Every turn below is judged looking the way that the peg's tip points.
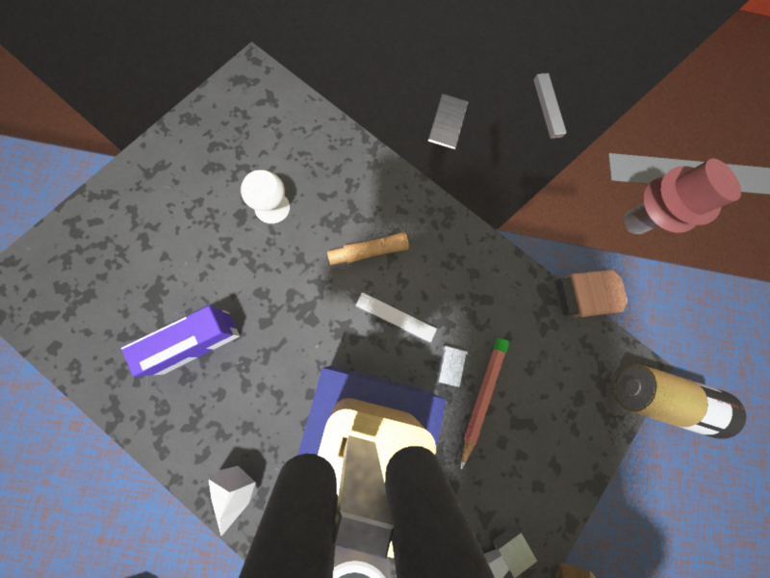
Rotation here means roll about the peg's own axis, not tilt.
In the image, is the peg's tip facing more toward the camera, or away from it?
Away
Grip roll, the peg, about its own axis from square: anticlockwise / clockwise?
Clockwise
